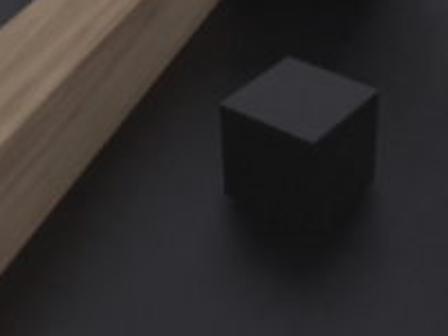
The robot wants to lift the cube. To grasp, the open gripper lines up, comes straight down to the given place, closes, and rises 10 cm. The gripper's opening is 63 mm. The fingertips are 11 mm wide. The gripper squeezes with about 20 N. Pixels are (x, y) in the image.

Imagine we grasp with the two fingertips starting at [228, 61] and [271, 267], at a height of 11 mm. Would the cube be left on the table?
Yes
